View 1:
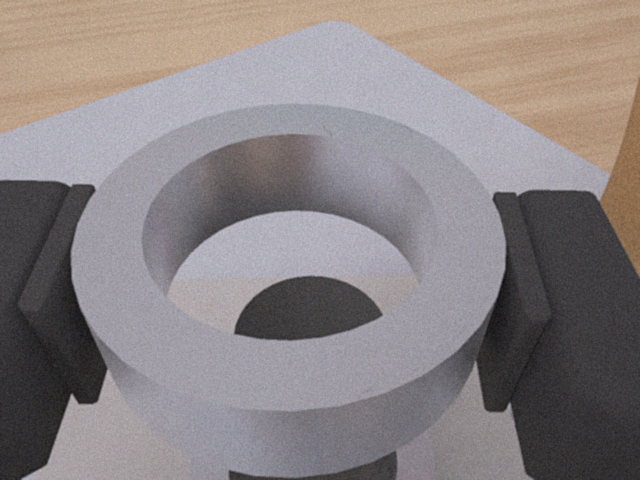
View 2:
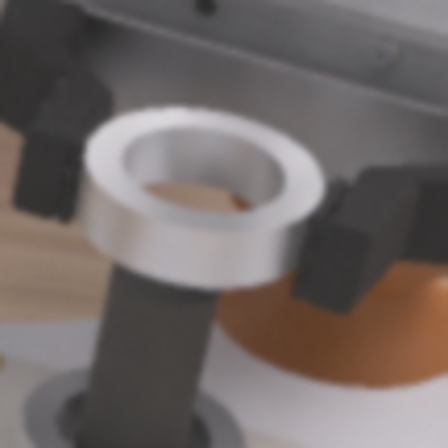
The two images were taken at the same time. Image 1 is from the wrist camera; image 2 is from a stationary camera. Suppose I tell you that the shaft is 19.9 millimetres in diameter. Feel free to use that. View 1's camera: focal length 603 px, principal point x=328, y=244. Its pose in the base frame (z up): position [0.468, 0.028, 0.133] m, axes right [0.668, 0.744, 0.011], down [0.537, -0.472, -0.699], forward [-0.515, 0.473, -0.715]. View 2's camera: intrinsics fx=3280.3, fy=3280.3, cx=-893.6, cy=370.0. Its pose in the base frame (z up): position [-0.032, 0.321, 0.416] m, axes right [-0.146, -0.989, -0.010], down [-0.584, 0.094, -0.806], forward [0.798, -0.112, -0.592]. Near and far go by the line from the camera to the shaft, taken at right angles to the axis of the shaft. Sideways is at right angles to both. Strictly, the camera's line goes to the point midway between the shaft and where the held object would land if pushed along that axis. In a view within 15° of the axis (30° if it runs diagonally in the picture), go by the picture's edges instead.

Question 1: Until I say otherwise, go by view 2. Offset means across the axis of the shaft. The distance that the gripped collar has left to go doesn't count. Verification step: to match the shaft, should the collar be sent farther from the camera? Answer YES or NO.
NO

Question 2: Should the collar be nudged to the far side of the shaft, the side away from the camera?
No

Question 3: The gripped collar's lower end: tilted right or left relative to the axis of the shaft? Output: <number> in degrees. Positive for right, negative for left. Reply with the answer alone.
0

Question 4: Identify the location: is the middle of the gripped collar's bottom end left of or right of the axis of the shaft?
Right

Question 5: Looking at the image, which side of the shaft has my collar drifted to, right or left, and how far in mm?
Right, 2 mm
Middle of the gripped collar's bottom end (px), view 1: x=294, y=297
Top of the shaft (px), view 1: x=311, y=333
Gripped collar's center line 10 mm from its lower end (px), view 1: x=292, y=234
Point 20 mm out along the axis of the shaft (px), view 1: x=309, y=220
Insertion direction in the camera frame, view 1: [-0.01, 0.70, 0.72]
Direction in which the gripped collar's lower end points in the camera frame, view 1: [-0.01, 0.70, 0.72]
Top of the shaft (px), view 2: x=167, y=275
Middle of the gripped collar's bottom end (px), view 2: x=191, y=224
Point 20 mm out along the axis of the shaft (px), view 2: x=187, y=184
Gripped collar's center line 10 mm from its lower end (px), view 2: x=201, y=178
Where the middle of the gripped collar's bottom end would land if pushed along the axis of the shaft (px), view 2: x=180, y=271
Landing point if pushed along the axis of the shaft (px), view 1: x=297, y=350
